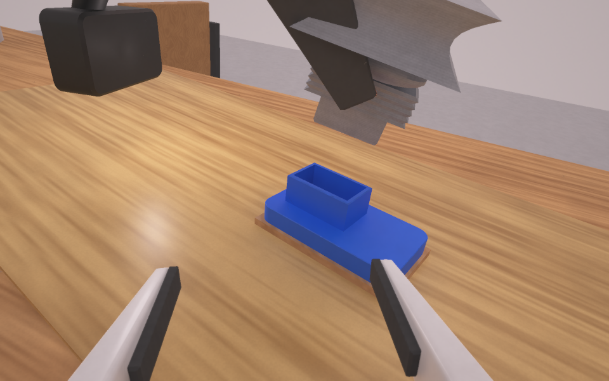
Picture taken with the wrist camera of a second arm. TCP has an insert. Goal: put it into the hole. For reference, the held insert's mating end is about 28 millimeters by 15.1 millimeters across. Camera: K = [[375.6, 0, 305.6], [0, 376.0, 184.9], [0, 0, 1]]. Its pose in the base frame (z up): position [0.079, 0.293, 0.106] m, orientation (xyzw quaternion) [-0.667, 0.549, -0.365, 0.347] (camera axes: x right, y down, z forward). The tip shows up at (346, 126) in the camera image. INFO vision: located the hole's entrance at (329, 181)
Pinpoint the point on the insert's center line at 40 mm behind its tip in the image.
(384, 33)

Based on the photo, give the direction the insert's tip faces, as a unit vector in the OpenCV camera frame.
[-0.28, 0.76, 0.58]

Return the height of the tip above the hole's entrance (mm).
24.1 mm

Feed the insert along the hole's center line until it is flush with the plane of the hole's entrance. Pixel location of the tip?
(338, 176)

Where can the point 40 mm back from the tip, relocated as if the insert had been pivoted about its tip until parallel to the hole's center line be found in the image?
(363, 26)

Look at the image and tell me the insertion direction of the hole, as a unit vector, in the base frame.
[0.00, 0.00, -1.00]

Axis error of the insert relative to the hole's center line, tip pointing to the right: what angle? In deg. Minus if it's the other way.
-11

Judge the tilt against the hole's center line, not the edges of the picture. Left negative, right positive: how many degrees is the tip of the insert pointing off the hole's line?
-11°

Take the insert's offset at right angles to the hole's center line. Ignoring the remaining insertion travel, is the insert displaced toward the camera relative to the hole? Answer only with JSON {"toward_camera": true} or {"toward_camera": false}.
{"toward_camera": false}

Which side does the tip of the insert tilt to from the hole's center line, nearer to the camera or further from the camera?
Further

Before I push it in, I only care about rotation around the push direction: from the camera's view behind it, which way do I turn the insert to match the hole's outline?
Clockwise

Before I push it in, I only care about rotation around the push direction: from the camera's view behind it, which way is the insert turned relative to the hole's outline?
Counterclockwise

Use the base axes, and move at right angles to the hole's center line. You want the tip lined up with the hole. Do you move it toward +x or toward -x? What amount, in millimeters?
-x, 6.1 mm

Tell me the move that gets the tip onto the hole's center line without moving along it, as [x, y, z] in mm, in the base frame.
[-6.1, 3.6, 0.0]

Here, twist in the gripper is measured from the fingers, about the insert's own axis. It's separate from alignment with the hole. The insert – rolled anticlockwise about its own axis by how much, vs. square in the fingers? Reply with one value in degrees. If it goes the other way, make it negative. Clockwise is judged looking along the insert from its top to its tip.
1

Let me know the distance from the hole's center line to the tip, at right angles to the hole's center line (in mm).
7.1 mm
